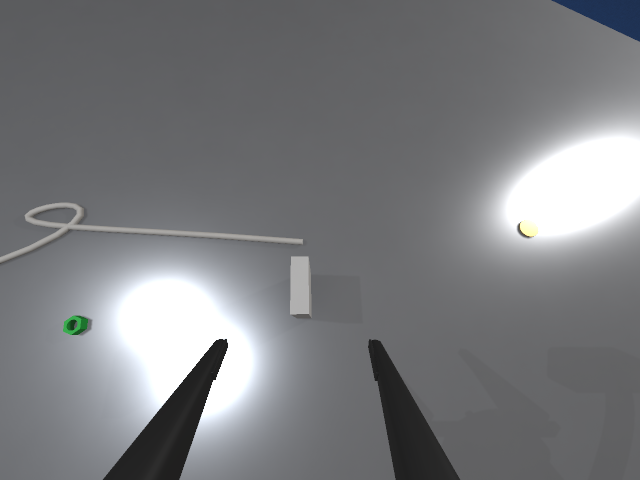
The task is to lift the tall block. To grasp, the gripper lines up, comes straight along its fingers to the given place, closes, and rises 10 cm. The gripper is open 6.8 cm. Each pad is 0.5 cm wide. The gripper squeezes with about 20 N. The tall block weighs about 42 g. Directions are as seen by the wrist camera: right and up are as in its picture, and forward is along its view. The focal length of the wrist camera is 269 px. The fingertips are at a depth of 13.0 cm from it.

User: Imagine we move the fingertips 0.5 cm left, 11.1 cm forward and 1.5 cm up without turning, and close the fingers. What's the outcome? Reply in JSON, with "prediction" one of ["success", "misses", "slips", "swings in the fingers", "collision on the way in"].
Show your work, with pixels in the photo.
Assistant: Open fingertips: (264, 278) and (340, 278)
Their height above the table: 4.3 cm
Way in: clear.
The fingers overlap it by 4.4 cm from their tips.
Width at the pads: 1.3 cm
Once gripped, the pads press on it head-on.
Weight: about 42 g
Center of mass: (302, 291)
The pads can hold that.
Answer: {"prediction": "success"}

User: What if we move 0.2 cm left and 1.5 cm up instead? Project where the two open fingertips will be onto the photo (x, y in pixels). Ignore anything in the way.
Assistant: (223, 310) and (363, 311)

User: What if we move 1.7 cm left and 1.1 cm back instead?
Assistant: (180, 352) and (334, 352)

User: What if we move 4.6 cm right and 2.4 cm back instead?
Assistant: (323, 365) and (495, 366)

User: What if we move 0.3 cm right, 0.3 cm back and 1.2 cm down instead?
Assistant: (231, 369) and (374, 370)

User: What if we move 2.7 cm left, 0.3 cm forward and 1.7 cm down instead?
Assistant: (175, 373) and (312, 374)

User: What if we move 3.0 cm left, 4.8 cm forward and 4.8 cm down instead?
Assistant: (207, 386) and (309, 386)

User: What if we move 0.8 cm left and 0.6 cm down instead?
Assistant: (210, 354) and (351, 355)

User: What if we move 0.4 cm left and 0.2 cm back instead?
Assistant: (217, 344) and (360, 344)
